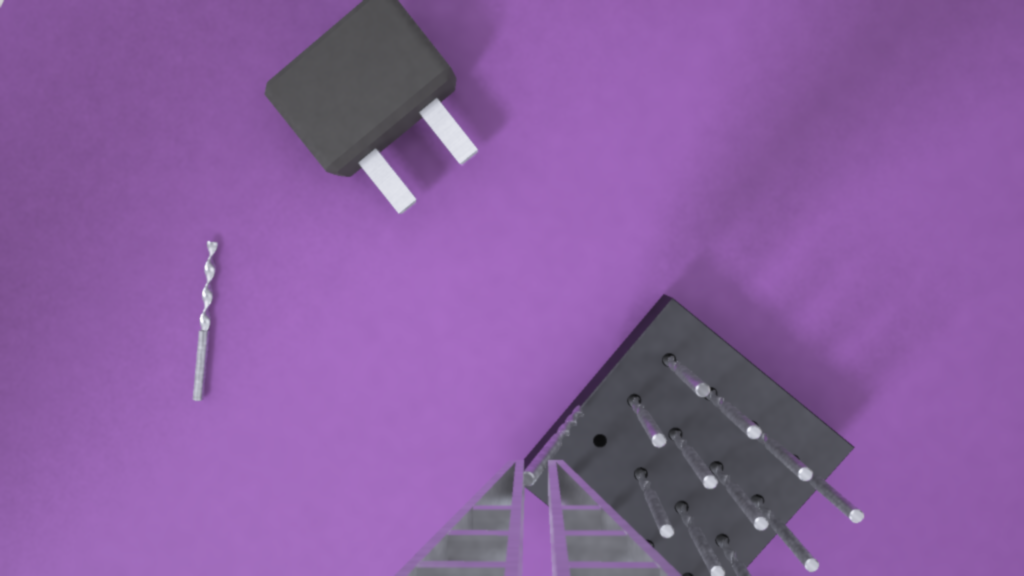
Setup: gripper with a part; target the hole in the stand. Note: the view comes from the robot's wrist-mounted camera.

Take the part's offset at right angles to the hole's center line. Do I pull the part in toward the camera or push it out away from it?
Push it out away from the camera, 10.4 mm.
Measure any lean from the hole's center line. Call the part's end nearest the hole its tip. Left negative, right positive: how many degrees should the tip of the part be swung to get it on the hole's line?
-17°
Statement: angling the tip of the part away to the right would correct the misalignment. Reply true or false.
false
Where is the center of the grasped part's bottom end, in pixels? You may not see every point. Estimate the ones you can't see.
[580, 410]
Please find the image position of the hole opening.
[600, 440]
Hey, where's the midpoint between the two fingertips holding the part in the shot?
[536, 477]
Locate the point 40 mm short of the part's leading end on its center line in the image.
[539, 464]
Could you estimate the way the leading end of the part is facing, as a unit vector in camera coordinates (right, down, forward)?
[0.33, -0.11, 0.94]
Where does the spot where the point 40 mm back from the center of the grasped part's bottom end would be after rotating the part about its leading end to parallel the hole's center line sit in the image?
[593, 459]
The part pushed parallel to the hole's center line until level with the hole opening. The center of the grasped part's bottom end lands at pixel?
[579, 408]
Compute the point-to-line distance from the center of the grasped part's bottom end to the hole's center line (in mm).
10.8 mm
